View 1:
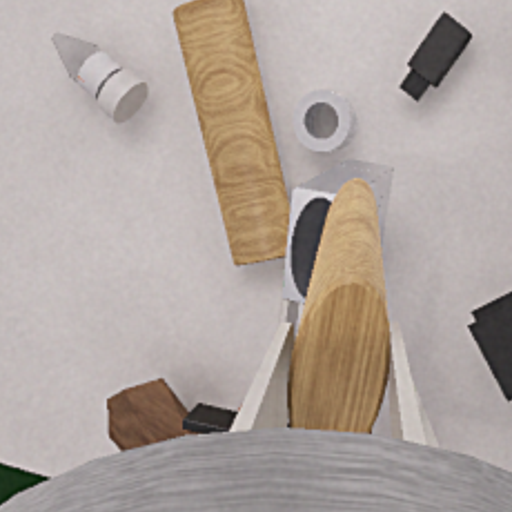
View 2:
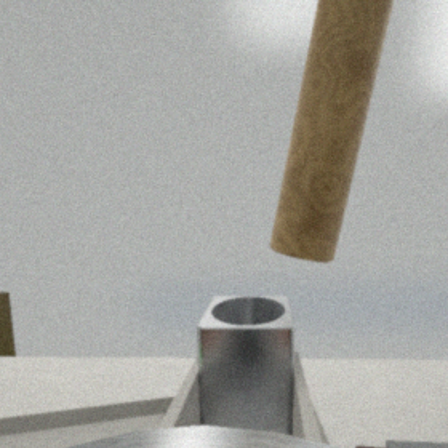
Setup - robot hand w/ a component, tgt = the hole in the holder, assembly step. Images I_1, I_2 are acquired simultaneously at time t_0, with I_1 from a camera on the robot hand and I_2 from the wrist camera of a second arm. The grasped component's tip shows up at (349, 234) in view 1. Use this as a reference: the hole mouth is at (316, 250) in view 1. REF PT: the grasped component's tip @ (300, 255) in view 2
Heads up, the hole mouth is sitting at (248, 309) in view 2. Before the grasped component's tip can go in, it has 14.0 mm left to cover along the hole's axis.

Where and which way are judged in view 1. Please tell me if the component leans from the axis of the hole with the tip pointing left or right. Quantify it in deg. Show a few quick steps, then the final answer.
Tip at (349, 234)
50 mm back along its center line: (347, 265)
If it were straight, that would be at (316, 266)
The difference has a component of 30.4 px right
At about 3.09 px/mm, that's 30.4 / 3.09 = 9.8 mm
Its back end leans asin(9.8 / 50) = 11° that way, so its tip points left
Answer: 11° left
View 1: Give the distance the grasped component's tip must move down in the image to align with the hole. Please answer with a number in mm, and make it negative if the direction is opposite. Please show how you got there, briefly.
Tip at (349, 234), hole at (316, 250)
Gap along the axis ≈ 14.0 mm
Pushed straight in, it lands at (357, 226)
Its miss has a component of 25.5 px up in the image
Scale that way ≈ 2.5 px/mm
Offset = 25.5 / 2.5 = 10.2 mm
Answer: 10.2
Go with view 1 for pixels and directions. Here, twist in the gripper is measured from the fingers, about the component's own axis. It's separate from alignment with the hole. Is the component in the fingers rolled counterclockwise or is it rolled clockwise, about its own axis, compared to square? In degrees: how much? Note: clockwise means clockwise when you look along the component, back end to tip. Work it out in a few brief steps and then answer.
Across its tip, its midline runs from (326, 229) to (372, 237)
Square in the fingers, that would run from (326, 234) to (373, 233)
So it's rolled about 11° clockwise
Answer: 11° clockwise
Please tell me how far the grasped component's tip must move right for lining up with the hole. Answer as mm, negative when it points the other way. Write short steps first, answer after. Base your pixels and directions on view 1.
Tip at (349, 234), hole at (316, 250)
Gap along the axis ≈ 14.0 mm
Pushed straight in, it lands at (357, 226)
Its miss has a component of 41.7 px right
Scale that way ≈ 2.45 px/mm
Offset = 41.7 / 2.45 = 17.0 mm
Answer: -17.0
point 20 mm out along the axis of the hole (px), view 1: (302, 262)
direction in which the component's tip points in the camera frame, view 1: [0.01, -0.38, 0.92]
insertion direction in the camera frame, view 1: [0.21, -0.38, 0.90]
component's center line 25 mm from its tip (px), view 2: (319, 168)
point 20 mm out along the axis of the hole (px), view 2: (248, 237)
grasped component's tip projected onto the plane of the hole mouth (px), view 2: (299, 301)
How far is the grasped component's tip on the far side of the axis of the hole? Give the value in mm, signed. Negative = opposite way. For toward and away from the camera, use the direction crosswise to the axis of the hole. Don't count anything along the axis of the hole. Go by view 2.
12.7
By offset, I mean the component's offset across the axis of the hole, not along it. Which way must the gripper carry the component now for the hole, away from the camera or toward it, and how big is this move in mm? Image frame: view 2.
Toward the camera, 12.7 mm.
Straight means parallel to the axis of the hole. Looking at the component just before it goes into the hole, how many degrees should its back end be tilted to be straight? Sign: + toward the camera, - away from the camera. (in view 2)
+2°
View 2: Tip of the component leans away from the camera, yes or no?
No
